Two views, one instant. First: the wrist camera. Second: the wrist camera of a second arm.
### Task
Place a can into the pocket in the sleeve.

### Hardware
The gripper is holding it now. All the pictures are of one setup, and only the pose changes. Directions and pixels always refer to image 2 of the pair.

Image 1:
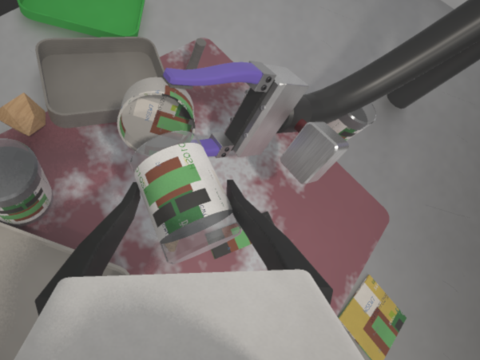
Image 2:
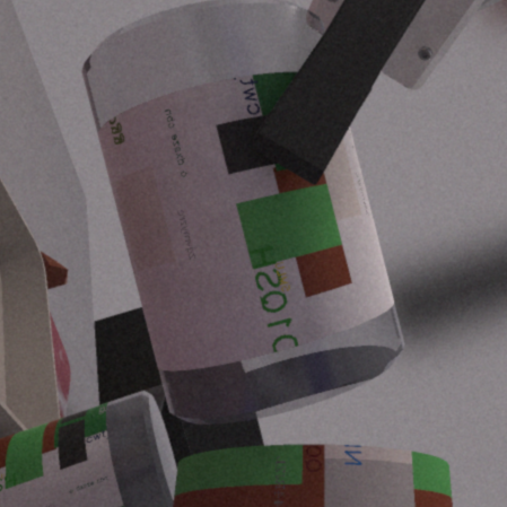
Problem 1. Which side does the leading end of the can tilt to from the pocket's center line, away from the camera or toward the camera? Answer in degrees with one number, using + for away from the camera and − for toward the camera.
29
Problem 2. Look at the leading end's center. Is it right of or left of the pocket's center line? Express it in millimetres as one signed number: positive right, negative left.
-5.6
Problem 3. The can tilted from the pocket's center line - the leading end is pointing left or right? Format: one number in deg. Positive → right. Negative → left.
16
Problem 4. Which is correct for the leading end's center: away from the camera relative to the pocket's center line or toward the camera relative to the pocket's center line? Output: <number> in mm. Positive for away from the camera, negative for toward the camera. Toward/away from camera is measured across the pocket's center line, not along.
-7.9

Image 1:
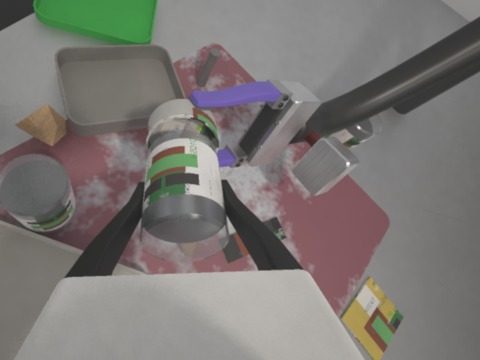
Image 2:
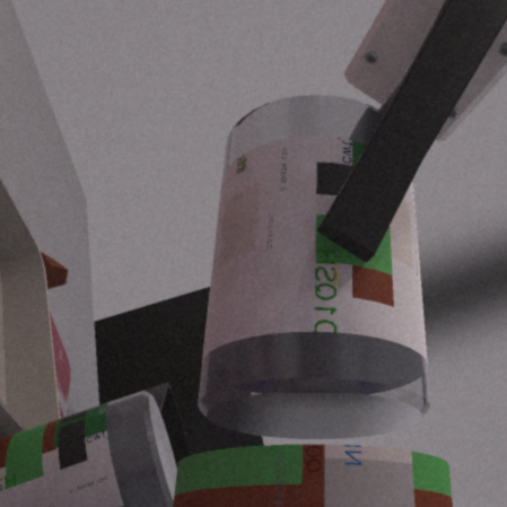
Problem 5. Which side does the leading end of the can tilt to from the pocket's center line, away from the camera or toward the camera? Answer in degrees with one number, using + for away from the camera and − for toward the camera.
0
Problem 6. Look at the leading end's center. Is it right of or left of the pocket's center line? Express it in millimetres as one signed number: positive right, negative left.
0.0
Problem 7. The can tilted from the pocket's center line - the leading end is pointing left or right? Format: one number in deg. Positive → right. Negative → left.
0
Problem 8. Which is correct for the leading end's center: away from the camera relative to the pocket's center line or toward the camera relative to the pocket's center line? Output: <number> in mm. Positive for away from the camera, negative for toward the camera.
0.2
